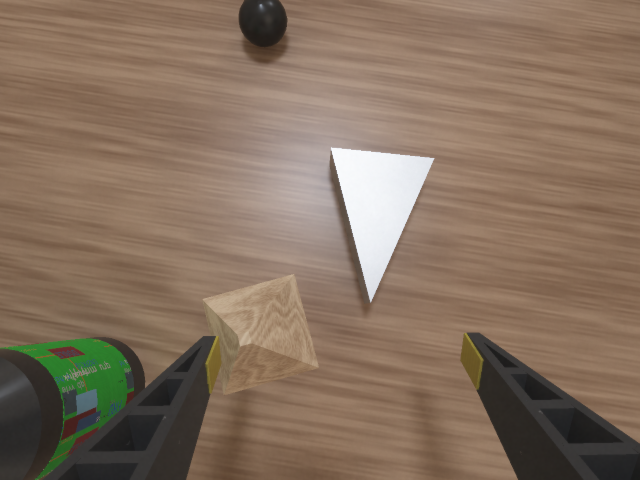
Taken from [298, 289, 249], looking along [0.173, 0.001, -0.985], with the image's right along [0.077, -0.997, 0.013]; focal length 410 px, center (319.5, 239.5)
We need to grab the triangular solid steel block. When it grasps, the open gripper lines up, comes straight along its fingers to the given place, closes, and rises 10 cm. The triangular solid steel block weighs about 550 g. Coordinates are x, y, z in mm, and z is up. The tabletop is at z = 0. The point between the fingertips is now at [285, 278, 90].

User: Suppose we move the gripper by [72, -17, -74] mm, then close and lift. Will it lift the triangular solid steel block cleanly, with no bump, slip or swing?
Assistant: Yes.
